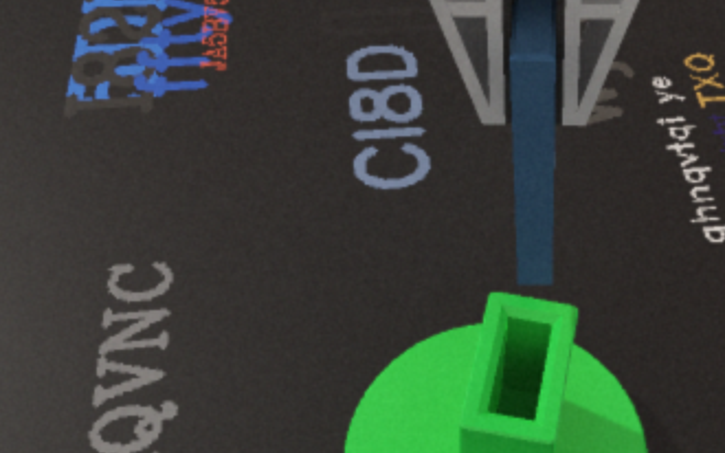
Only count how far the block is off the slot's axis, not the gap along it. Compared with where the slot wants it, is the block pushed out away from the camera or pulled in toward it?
Pushed out

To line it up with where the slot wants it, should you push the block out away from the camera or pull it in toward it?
Pull in

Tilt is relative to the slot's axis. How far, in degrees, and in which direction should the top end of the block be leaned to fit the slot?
4° to the right

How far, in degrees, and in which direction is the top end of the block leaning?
4° to the left

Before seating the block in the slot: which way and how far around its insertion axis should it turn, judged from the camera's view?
clockwise 8°
